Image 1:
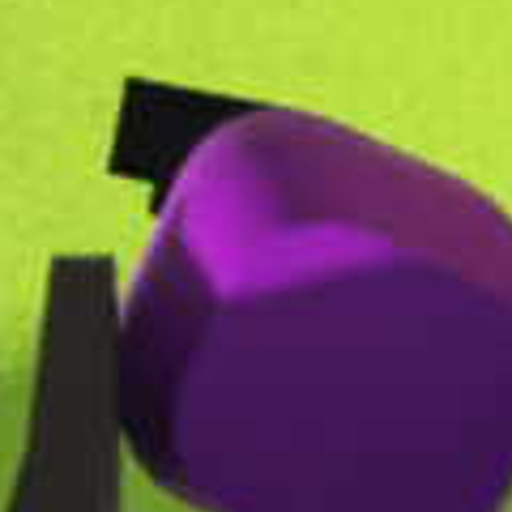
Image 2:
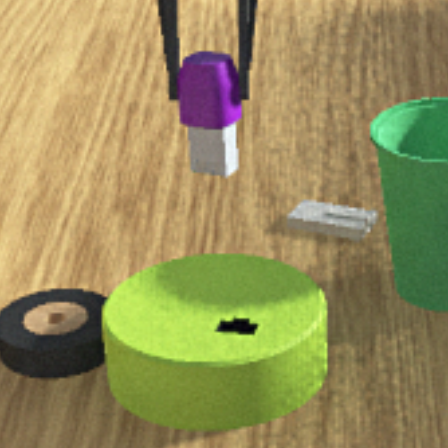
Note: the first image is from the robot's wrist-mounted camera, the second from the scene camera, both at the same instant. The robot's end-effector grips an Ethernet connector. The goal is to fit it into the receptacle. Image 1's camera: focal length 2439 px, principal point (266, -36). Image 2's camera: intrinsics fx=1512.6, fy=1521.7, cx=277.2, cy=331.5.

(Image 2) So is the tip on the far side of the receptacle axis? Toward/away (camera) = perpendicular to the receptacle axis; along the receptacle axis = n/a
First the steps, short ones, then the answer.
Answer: Tip at (214, 170), receptacle at (237, 327)
Gap along the axis ≈ 51.0 mm
Pushed straight in, it lands at (224, 326)
Its miss has a component of 1.7 px to the far side
Scale that way ≈ 1.7 px/mm
Offset = 1.7 / 1.7 = 1.0 mm
=> yes
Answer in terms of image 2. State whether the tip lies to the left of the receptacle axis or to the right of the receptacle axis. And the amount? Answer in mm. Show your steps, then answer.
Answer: Tip at (214, 170), receptacle at (237, 327)
Gap along the axis ≈ 51.0 mm
Pushed straight in, it lands at (224, 326)
Its miss has a component of 12.4 px left
Scale that way ≈ 3.34 px/mm
Offset = 12.4 / 3.34 = 3.7 mm
=> left, 3.7 mm
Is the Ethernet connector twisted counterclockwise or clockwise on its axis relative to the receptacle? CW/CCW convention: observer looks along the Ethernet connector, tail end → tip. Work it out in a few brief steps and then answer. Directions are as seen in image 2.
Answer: Across its tip, its midline runs from (196, 168) to (232, 173)
Matched to the receptacle, that would run from (194, 169) to (234, 171)
So it's rolled about 13° clockwise
=> clockwise
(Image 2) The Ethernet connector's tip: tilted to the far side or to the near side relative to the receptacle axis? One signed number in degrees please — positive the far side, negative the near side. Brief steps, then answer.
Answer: If it were straight, the Ethernet connector would be seen about 65° from end-on
It's seen about 68° from end-on
Its tail end leans 68 - 65 = 3° to the far side, so its tip points to the near side
=> -3
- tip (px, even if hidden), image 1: (299, 241)
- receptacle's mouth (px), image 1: (201, 141)
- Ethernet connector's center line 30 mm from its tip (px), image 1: (354, 385)
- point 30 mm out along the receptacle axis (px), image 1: (211, 184)
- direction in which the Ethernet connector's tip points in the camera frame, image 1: [-0.05, -0.06, 1.00]
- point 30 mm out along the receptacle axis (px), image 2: (231, 237)
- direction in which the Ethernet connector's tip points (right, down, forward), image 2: [0.04, 0.88, 0.47]
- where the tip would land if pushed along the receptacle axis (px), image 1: (256, 151)
